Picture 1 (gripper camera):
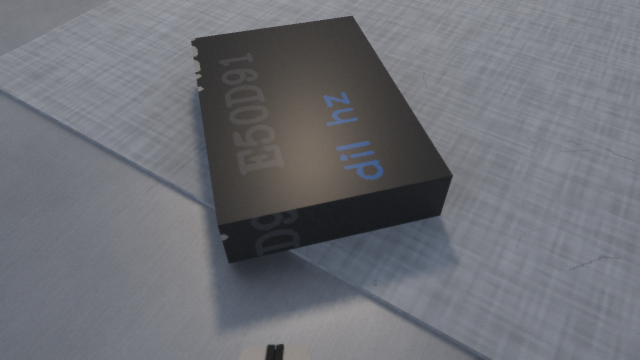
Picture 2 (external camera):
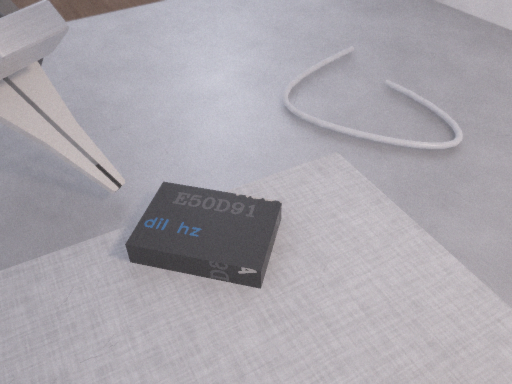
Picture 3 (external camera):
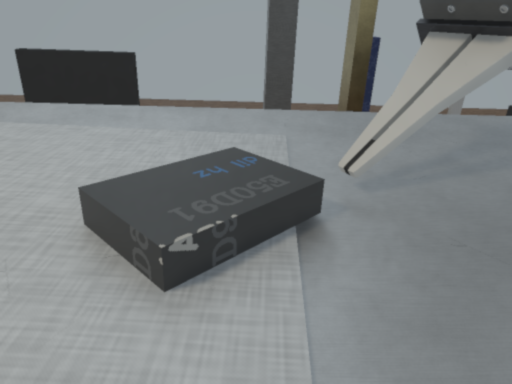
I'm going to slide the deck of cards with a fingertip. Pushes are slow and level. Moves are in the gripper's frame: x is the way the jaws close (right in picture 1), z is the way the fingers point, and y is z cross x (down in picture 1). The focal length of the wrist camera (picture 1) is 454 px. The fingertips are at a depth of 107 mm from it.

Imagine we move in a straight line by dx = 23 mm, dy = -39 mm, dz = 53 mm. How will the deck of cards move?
It slides, and turns counterclockwise by about 10° (seen from above).

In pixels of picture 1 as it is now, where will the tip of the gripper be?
(353, 155)

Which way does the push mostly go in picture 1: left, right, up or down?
up

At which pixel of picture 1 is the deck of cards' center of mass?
(301, 117)

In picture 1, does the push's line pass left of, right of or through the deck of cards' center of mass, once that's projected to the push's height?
Right of it
